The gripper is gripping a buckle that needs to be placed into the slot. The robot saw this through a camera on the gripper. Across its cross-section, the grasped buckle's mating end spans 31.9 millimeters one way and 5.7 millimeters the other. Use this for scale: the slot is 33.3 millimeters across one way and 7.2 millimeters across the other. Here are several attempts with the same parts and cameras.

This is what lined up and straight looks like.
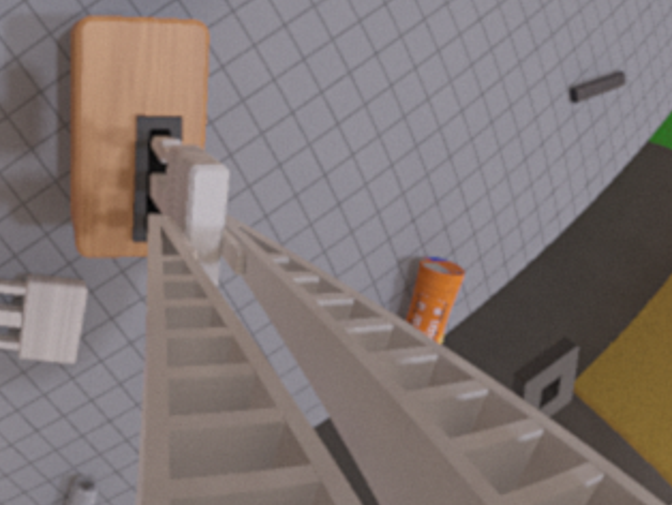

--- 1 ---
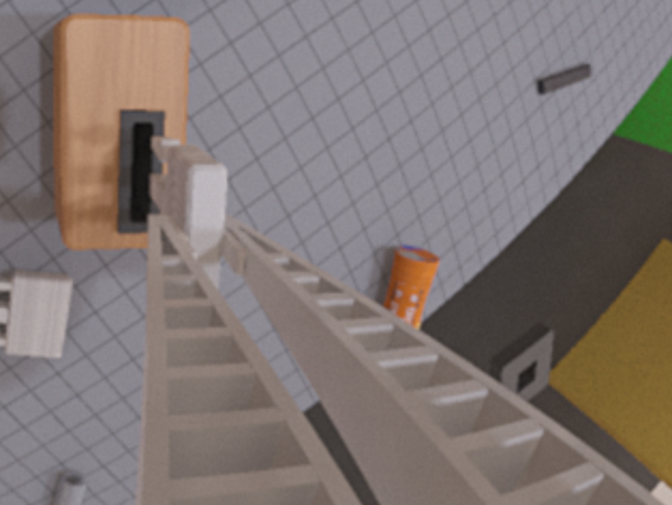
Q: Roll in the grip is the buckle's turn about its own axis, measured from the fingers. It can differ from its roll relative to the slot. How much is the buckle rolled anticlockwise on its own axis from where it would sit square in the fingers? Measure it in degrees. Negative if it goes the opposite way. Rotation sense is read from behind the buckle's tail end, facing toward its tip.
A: 1.1
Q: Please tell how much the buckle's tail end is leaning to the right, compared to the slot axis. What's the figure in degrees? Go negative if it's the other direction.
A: -3.2
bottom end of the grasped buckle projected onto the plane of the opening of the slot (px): (152, 176)

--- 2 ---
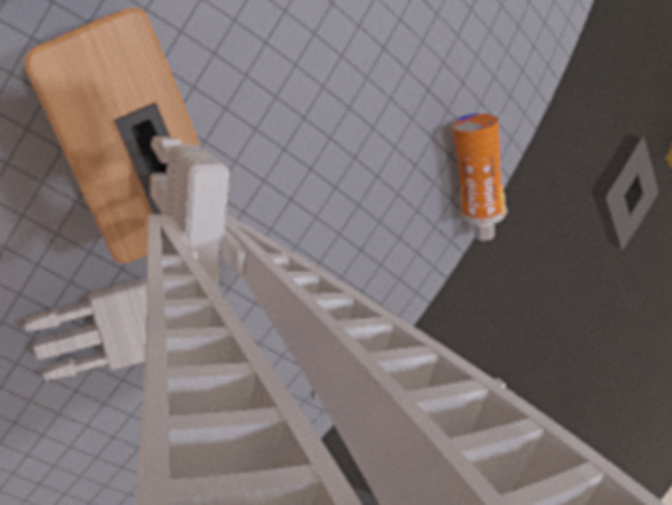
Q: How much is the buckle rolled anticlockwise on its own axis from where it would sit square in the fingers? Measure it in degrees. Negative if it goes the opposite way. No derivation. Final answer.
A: 0.0
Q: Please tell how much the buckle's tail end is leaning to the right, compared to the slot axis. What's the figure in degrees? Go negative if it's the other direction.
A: 0.0
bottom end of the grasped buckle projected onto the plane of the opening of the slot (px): (156, 178)

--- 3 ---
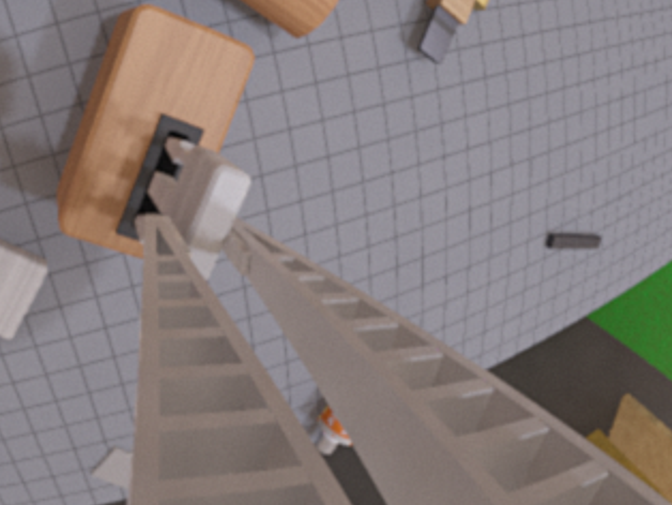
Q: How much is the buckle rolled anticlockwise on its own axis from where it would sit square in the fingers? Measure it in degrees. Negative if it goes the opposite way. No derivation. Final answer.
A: -19.1
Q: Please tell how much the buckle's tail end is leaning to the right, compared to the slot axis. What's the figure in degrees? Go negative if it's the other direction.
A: 0.0
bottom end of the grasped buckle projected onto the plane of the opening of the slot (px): (158, 182)

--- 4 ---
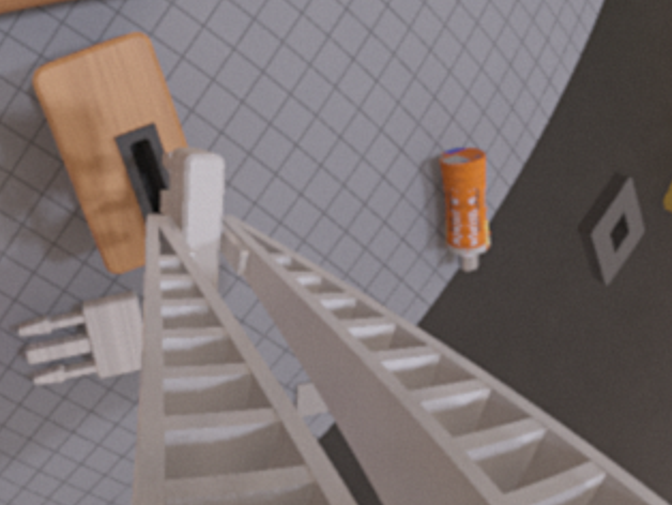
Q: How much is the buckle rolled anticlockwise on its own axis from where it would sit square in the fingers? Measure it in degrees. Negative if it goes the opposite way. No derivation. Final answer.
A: -0.3
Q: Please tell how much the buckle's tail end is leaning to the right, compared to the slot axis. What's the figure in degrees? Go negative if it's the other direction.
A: -3.9
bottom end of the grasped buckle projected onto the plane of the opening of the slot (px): (161, 188)

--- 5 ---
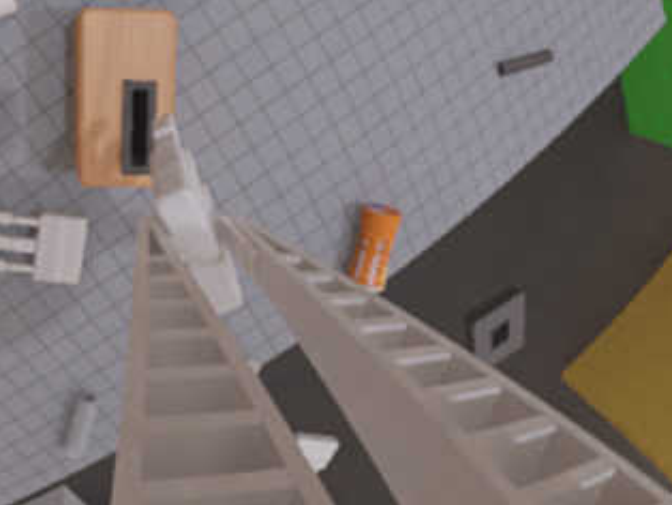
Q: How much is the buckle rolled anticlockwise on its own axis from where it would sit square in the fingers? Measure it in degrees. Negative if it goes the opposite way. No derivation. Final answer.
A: 30.2
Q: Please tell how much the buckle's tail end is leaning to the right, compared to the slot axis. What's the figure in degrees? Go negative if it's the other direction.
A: -6.3
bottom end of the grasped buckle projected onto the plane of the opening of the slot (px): (142, 120)

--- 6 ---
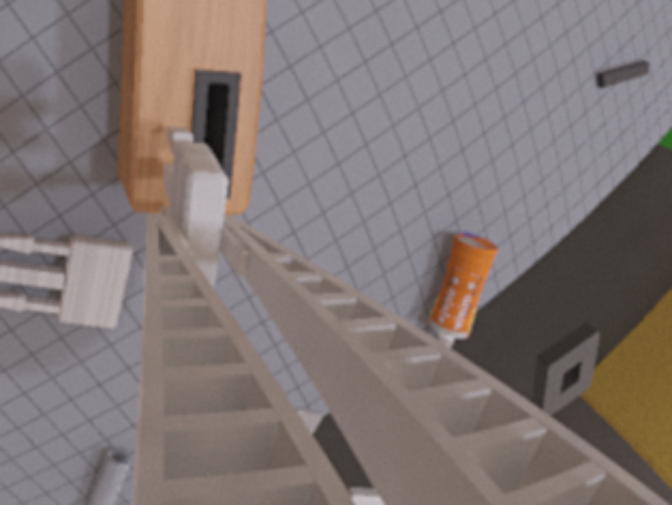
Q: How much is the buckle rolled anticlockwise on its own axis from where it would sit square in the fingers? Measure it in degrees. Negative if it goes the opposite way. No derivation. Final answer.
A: 0.2
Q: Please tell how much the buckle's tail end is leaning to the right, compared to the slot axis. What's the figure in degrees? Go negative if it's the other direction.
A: -4.1
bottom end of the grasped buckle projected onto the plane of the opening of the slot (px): (170, 169)

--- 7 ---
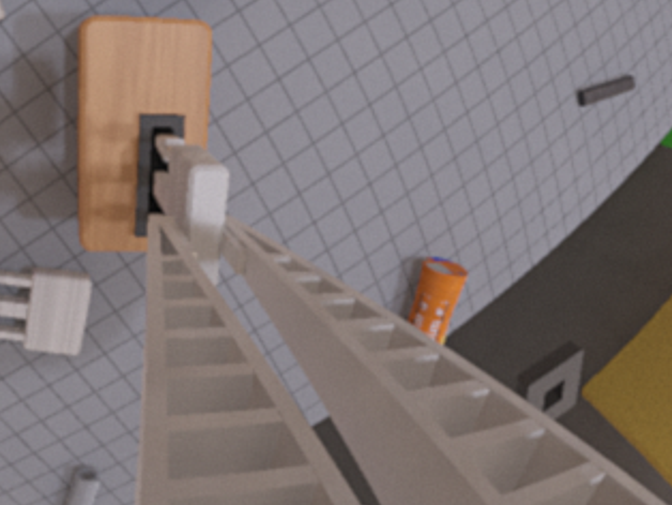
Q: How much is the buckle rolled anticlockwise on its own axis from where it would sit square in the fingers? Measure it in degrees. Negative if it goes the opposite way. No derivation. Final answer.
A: -0.3
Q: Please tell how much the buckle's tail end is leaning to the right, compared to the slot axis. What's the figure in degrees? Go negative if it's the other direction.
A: 0.2
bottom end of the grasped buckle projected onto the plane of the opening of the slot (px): (160, 176)
